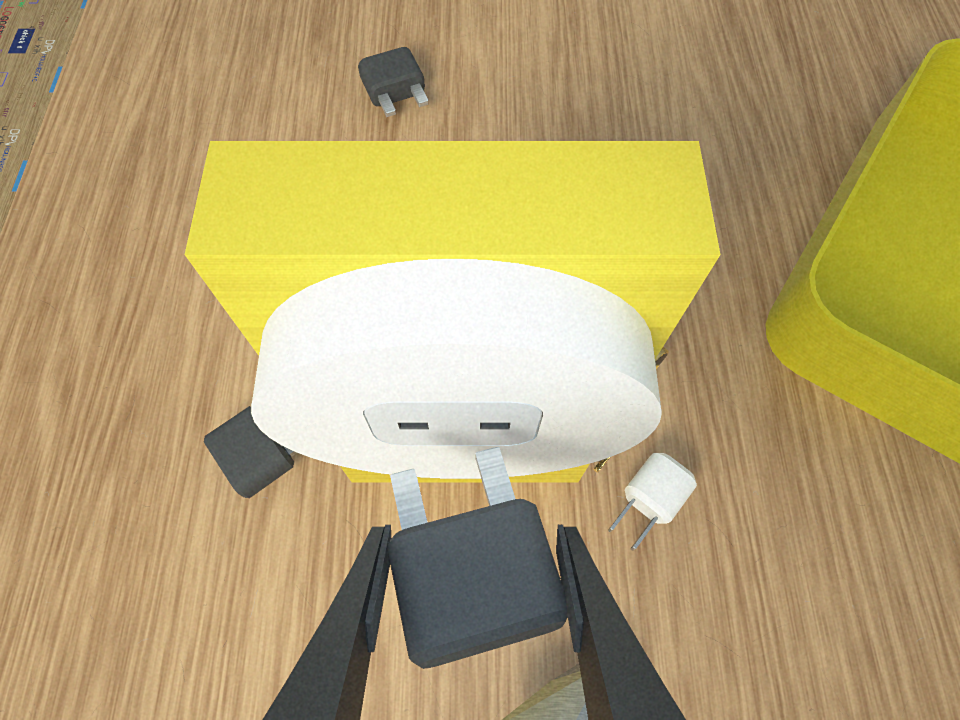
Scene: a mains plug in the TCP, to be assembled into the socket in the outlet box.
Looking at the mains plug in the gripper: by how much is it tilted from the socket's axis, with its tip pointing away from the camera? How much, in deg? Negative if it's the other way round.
7
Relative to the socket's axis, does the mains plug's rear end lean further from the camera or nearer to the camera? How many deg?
7° nearer
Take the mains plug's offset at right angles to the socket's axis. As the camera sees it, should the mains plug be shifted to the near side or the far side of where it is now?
the far side
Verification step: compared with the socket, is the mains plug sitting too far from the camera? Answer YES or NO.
NO
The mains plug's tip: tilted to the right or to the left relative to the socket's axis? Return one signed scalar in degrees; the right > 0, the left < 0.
-15
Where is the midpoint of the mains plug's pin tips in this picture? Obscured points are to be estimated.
[445, 462]
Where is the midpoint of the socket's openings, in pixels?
[454, 425]
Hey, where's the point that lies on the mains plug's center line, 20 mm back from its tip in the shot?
[465, 538]
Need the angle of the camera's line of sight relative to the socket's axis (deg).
71
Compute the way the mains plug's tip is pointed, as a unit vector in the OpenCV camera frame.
[-0.26, -0.83, 0.50]
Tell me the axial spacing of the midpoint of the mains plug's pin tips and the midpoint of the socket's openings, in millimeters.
11
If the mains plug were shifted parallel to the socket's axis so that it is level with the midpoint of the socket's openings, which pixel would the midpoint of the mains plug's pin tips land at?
[446, 419]
